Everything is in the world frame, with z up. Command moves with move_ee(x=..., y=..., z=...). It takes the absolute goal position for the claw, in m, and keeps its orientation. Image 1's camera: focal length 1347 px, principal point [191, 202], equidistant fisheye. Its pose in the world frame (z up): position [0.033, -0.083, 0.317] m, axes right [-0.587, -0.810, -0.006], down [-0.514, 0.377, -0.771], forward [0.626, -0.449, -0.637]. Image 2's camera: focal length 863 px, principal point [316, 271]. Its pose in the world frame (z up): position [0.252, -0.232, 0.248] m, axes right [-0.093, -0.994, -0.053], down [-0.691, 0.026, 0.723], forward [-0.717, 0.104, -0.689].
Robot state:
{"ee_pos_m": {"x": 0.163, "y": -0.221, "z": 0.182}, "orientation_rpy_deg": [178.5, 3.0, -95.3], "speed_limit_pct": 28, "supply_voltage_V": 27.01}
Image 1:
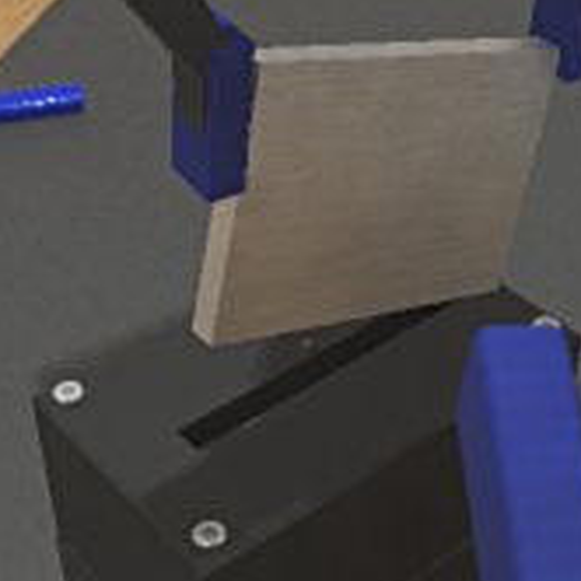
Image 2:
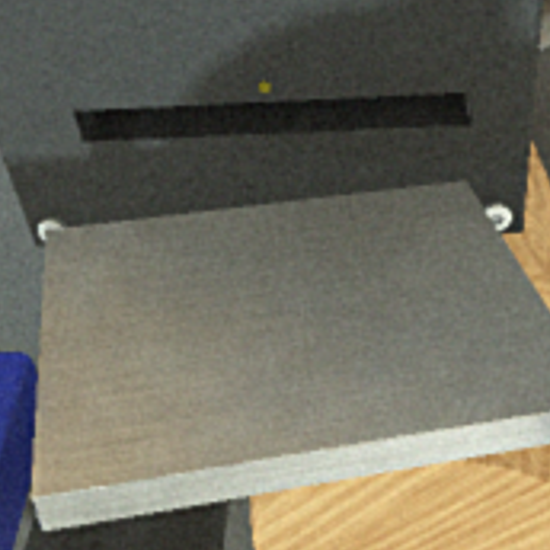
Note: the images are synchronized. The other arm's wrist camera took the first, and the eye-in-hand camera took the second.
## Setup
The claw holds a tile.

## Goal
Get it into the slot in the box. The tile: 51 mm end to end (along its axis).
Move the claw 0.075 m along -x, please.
move_ee(x=0.088, y=-0.221, z=0.182)
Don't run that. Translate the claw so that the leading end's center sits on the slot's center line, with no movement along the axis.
move_ee(x=0.171, y=-0.221, z=0.181)
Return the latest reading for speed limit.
28%
